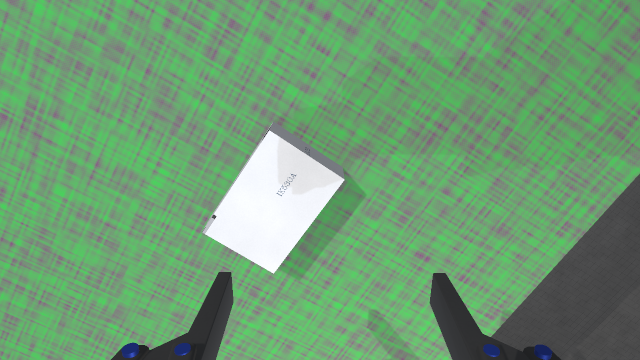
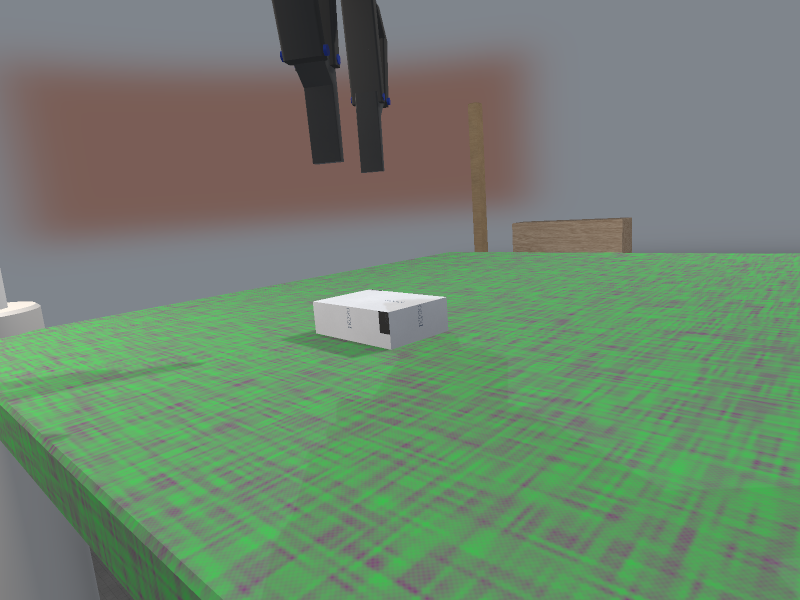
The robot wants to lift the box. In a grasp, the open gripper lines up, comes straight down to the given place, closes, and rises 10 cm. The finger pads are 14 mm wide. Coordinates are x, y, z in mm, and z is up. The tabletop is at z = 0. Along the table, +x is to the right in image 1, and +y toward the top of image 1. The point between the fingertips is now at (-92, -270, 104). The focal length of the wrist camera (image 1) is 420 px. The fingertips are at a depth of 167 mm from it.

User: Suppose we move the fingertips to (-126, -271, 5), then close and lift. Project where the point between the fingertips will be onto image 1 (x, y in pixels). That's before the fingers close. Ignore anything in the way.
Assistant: (272, 194)

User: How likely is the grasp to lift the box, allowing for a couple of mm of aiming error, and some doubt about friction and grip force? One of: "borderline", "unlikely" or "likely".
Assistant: borderline

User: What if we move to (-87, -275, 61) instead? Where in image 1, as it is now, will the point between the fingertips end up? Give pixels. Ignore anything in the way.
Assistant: (339, 244)

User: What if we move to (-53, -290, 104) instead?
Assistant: (426, 327)

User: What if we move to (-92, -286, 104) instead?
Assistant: (331, 320)

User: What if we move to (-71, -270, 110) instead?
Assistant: (388, 297)
